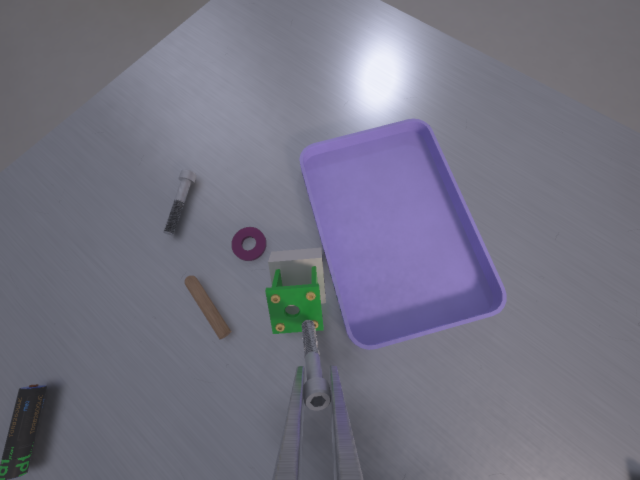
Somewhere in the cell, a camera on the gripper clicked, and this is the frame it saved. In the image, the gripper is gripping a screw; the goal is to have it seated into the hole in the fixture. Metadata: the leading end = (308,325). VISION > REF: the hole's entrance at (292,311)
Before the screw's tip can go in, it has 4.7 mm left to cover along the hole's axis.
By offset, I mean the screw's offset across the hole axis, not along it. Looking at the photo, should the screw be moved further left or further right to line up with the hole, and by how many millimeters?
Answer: Further left, 10.0 mm

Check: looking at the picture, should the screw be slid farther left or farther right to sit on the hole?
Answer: Farther left

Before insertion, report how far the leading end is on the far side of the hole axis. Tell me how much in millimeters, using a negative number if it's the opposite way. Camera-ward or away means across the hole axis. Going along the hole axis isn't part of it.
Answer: 5.4

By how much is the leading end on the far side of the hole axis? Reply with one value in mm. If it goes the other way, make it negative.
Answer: 5.4

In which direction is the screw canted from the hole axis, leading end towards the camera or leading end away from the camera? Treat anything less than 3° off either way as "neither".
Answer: neither

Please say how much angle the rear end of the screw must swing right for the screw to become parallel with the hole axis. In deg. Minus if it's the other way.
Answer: -6

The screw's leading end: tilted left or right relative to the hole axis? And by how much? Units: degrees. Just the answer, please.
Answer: 6° left

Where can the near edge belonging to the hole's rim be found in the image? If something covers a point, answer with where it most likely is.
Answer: (292,305)

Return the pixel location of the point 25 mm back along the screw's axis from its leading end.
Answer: (311,354)

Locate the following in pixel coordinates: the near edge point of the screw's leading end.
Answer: (308,319)

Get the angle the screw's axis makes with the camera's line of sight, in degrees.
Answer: 37

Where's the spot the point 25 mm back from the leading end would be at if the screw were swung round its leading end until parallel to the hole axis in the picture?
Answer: (307,355)

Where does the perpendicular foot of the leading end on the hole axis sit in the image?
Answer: (291,316)
